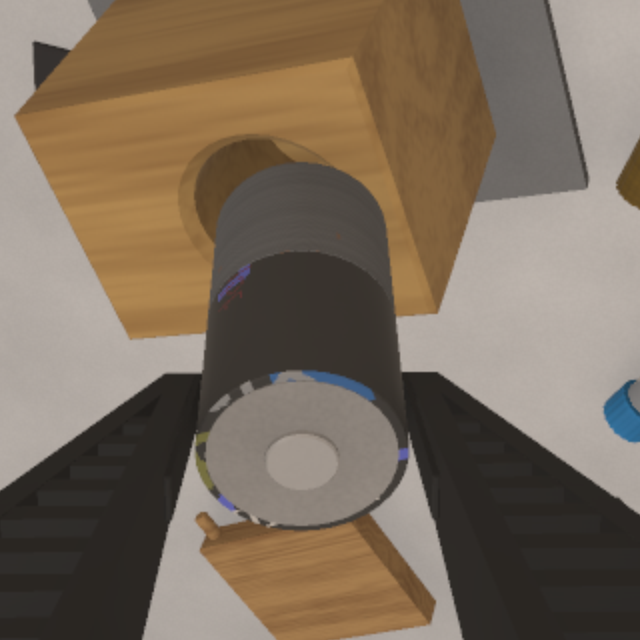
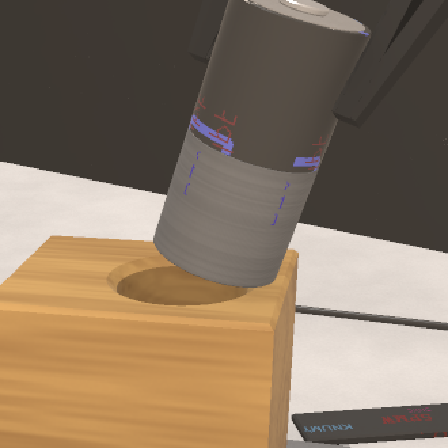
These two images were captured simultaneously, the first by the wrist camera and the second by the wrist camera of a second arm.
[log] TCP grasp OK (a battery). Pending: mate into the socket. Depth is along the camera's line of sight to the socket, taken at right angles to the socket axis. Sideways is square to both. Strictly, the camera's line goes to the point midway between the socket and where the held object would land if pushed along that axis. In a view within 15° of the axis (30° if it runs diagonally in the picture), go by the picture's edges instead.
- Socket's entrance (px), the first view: (271, 220)
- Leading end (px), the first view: (301, 236)
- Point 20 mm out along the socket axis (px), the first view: (230, 298)
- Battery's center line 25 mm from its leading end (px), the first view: (301, 333)
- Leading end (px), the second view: (214, 257)
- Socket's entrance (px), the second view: (181, 278)
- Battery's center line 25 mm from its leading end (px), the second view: (255, 141)
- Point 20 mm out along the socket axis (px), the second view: (183, 183)
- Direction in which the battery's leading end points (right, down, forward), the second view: [-0.25, 0.83, 0.50]
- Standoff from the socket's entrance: 5.1 mm
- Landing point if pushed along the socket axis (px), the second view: (213, 281)
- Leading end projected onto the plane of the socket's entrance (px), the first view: (310, 217)

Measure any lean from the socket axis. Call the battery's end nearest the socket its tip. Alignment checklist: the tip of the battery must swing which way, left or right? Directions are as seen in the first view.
right

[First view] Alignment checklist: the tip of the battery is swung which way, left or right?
left

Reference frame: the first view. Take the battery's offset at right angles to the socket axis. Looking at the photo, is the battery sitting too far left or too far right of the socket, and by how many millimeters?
Too far right, 5.3 mm

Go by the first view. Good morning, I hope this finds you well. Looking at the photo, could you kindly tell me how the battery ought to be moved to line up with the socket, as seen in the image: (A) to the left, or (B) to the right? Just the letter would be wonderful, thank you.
A

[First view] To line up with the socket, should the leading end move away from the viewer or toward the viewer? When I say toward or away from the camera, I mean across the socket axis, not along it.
Away

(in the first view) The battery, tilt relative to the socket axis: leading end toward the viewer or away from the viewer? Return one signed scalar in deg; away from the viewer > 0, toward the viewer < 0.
11

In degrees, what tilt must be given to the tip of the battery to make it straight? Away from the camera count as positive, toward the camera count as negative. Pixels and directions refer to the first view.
-11°

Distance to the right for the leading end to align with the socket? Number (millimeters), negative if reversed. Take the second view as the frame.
-6.5

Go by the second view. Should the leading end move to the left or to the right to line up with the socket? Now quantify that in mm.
6.5 mm left

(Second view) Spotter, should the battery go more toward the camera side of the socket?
No

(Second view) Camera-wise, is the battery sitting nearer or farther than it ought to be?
nearer
